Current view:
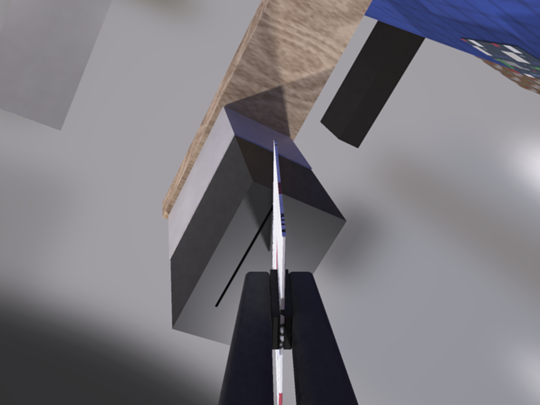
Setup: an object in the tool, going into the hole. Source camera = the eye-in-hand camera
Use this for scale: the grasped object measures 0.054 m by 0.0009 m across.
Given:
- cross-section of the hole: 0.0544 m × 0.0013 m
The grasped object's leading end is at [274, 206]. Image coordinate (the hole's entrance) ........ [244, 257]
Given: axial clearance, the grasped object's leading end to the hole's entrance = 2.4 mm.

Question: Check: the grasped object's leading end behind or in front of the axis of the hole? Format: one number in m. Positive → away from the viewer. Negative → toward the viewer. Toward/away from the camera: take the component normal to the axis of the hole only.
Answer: -0.0199
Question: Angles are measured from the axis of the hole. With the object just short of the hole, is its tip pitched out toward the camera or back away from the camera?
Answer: Back away from the camera
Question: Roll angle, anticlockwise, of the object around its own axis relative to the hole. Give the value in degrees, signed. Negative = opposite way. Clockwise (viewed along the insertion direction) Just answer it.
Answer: 28
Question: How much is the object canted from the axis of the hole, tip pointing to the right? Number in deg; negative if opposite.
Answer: 8
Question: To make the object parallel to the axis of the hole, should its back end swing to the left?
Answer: no
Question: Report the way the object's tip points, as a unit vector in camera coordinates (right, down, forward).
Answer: [-0.01, -0.36, 0.93]
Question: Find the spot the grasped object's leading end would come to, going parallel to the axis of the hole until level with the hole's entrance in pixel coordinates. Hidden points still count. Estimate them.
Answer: [273, 203]
